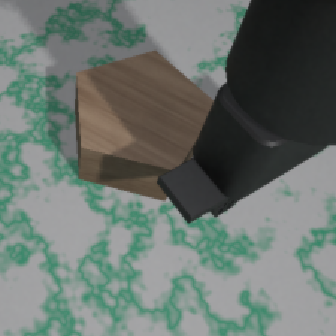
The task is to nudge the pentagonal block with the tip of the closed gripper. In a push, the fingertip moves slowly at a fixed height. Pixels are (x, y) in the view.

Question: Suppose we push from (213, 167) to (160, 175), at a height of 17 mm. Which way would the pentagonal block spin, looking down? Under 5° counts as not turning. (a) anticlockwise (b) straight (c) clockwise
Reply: c
